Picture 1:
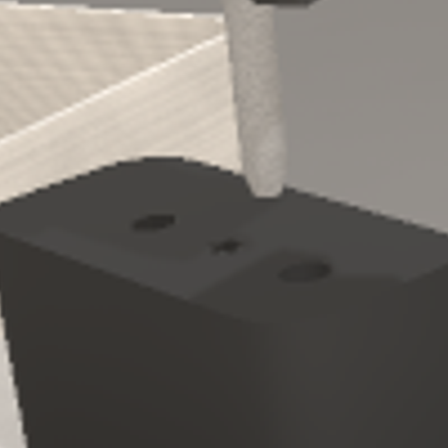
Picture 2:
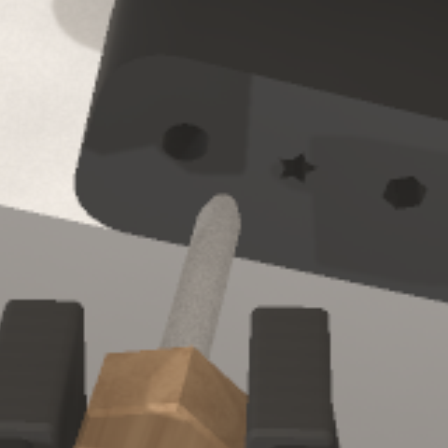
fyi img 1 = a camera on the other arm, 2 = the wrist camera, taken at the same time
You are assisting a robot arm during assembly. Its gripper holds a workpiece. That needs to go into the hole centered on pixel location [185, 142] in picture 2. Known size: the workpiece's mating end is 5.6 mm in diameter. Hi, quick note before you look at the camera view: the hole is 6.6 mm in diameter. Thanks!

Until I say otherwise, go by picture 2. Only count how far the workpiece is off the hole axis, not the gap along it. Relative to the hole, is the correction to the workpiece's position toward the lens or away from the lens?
Toward the lens
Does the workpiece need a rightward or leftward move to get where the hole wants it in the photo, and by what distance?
Leftward, 5.8 mm
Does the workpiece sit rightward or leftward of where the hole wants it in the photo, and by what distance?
Rightward, 5.8 mm
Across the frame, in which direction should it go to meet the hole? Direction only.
left
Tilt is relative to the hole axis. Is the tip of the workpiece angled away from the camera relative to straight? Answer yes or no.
yes
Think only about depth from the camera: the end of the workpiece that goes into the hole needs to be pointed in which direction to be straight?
Toward the camera
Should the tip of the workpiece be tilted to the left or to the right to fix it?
The tip should be tilted to the left.
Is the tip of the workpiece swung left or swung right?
It's swung right.
